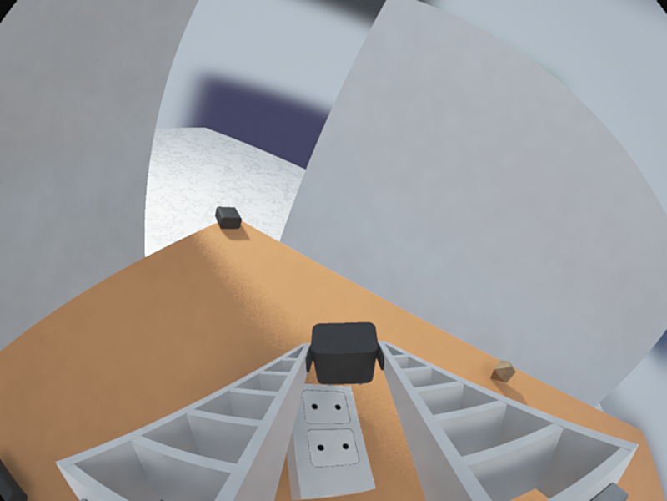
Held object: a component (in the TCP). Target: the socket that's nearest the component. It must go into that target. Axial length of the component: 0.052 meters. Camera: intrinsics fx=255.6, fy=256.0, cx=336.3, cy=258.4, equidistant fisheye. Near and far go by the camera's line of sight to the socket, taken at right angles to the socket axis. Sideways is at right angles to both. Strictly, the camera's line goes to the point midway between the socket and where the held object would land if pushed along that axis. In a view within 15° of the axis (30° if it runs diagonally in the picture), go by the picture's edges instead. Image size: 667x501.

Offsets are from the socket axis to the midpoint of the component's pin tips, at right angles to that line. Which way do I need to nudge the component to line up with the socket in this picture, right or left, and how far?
Right, 1.9 mm
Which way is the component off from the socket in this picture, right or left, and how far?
Left, 1.9 mm
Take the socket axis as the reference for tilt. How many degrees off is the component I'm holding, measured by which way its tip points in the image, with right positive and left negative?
17.6°
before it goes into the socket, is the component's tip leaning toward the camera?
no
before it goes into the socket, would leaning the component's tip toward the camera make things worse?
no
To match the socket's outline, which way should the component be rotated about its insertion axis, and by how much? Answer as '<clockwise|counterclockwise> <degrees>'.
counterclockwise 9.4
